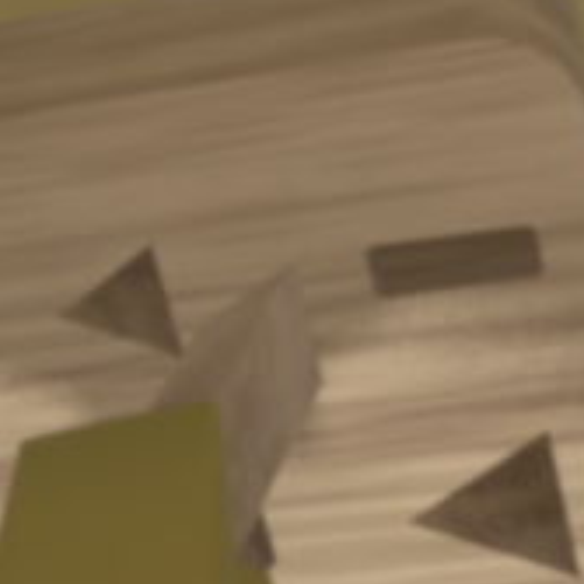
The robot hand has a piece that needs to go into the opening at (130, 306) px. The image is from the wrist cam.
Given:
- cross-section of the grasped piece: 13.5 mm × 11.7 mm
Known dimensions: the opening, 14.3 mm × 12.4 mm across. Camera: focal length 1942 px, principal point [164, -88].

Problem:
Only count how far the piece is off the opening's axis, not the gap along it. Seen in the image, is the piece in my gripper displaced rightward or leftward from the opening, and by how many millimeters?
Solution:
Rightward, 15 mm

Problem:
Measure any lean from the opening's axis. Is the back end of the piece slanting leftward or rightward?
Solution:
It slants leftward.

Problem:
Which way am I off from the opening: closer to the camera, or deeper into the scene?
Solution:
Closer to the camera.

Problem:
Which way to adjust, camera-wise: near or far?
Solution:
Far.
